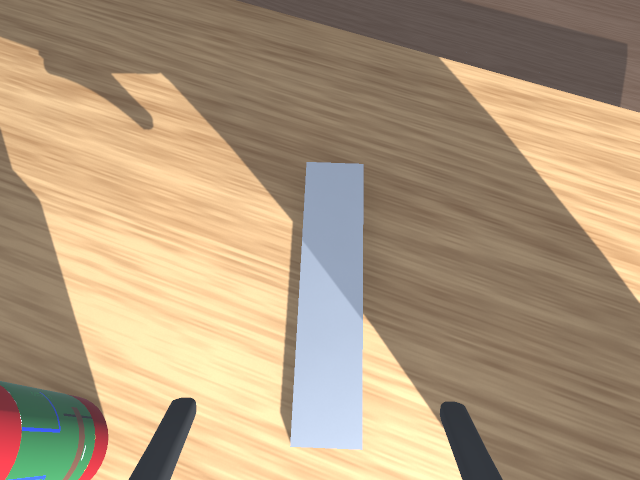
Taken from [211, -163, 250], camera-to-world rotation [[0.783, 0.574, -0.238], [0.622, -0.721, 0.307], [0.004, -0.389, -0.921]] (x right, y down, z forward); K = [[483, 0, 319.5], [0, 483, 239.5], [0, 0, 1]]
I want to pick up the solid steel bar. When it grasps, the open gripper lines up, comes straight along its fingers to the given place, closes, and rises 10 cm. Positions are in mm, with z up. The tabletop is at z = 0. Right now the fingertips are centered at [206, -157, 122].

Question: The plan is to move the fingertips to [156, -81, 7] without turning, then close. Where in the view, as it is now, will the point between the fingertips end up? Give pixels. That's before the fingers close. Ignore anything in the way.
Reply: [333, 247]

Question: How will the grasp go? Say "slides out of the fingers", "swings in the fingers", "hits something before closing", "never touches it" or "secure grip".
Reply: secure grip

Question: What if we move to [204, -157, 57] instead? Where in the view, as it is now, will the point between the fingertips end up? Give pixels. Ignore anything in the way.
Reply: [313, 416]

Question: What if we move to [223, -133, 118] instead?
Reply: [424, 379]

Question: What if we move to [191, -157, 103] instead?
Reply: [278, 379]
